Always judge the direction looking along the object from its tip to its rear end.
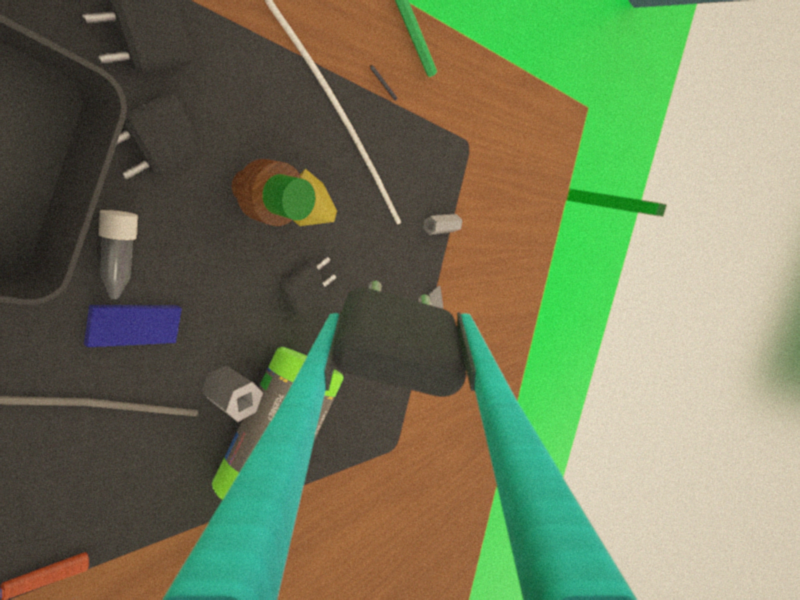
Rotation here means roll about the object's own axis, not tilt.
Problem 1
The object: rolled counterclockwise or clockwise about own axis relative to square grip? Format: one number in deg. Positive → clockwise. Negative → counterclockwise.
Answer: -17
